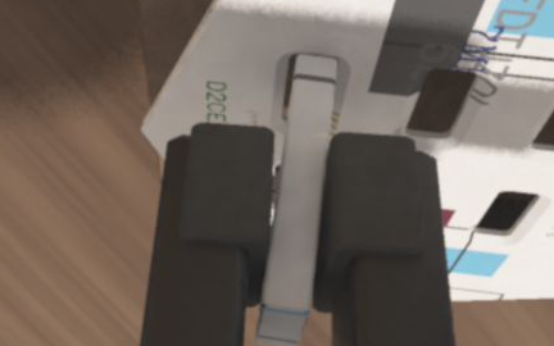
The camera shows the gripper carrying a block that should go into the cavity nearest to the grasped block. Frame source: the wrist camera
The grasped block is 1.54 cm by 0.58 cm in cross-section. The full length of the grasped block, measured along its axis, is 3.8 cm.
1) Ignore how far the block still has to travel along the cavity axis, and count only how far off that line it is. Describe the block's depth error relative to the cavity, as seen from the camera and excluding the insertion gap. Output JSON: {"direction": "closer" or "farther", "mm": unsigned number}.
{"direction": "closer", "mm": 3.3}
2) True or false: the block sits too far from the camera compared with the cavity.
False
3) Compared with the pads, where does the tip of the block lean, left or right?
right
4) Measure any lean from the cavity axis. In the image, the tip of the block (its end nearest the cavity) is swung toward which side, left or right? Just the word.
right
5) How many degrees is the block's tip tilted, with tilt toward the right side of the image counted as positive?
2°
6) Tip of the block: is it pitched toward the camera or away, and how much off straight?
Toward, 2°
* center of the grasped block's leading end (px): (311, 87)
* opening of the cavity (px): (308, 98)
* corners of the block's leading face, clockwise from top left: (297, 52), (338, 57), (323, 118), (287, 113)
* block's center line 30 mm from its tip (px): (287, 270)
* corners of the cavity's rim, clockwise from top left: (289, 58), (340, 64), (324, 132), (279, 127)
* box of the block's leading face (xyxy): [287, 52, 338, 118]
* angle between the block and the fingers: 6°
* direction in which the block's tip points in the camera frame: [0.16, -0.87, 0.47]
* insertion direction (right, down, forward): [0.13, -0.85, 0.51]
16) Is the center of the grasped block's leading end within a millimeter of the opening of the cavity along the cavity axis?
yes
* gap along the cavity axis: 0.5 mm
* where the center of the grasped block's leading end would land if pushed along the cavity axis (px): (311, 84)
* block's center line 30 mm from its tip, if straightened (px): (296, 267)
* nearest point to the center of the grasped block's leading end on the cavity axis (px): (307, 100)
